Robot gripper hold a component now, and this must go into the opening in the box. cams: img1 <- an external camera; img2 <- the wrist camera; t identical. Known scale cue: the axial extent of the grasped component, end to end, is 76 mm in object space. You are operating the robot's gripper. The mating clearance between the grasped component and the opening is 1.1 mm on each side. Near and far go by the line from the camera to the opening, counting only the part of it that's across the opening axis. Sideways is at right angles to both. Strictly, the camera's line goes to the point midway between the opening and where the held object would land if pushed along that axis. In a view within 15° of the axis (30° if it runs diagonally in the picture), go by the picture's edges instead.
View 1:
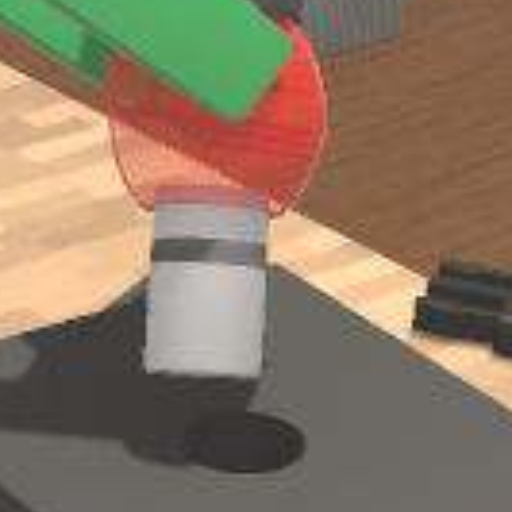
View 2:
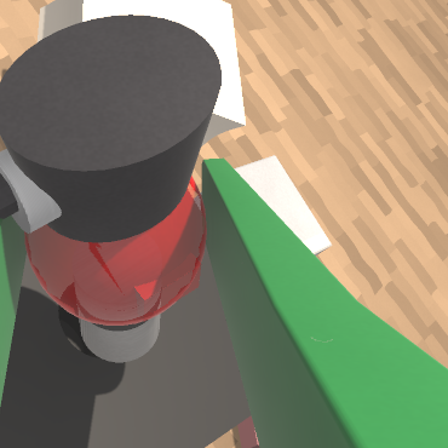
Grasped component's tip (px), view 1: x=201, y=374
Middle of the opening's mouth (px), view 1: x=241, y=441
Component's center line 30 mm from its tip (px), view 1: x=213, y=174
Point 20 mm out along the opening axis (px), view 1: x=248, y=323
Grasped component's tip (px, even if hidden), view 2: x=120, y=326
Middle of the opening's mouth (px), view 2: x=95, y=317
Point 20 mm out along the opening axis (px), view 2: x=139, y=283
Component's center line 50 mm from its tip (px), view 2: x=114, y=193
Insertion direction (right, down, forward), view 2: [-0.50, 0.52, 0.69]
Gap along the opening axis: 11.4 mm
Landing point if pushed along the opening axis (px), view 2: x=95, y=344
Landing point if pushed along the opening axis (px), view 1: x=198, y=441
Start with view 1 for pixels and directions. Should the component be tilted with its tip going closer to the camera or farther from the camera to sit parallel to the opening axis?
Farther
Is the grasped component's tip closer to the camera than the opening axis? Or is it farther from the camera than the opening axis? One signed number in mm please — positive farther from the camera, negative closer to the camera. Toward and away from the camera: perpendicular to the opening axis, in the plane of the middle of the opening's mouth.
-0.5
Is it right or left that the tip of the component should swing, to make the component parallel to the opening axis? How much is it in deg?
0 degrees
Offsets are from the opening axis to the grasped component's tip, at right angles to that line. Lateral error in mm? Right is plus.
-6.5 mm
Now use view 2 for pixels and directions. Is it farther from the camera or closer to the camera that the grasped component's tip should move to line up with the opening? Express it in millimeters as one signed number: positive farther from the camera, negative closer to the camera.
4.4
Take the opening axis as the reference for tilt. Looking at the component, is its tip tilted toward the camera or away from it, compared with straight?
away
